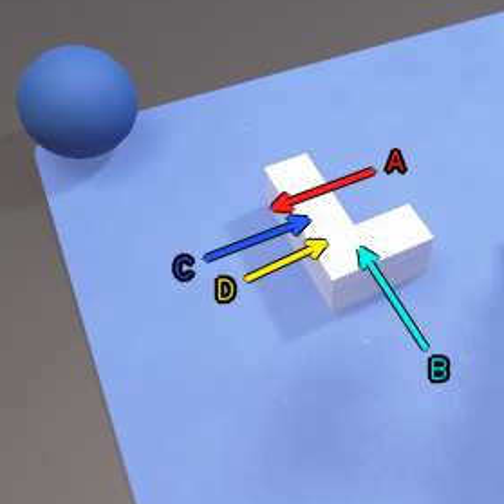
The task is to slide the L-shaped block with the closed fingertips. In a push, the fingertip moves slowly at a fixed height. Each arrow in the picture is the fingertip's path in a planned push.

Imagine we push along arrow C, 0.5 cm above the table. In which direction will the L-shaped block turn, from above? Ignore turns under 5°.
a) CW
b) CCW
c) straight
a

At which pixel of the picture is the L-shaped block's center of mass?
(339, 235)

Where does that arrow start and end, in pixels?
From (206, 258) to (306, 220)
